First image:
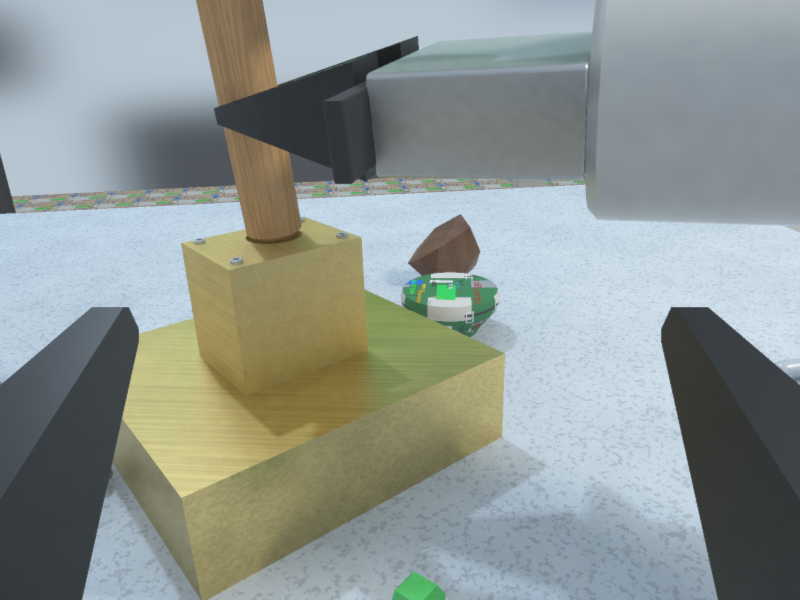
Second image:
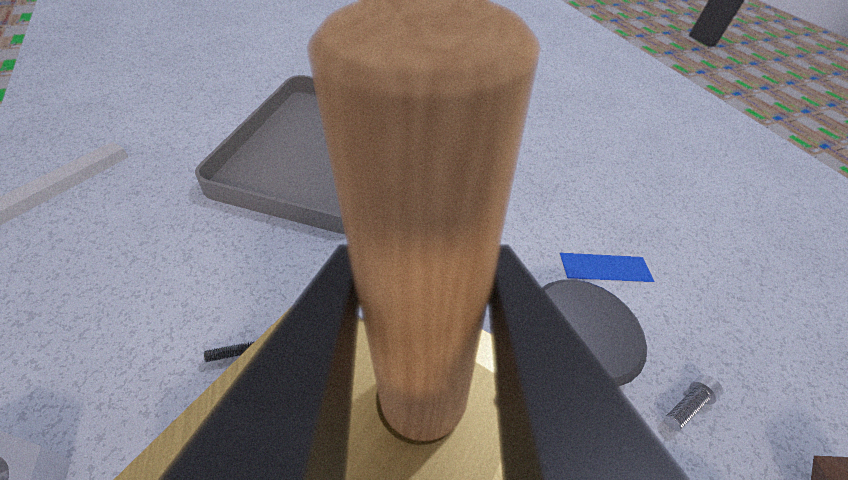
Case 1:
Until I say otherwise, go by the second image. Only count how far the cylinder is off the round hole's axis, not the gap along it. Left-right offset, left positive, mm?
-1.0 mm
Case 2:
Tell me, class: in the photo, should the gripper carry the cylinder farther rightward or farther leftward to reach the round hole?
It should carry it farther leftward.
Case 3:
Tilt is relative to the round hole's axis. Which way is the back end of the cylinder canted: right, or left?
It's canted left.
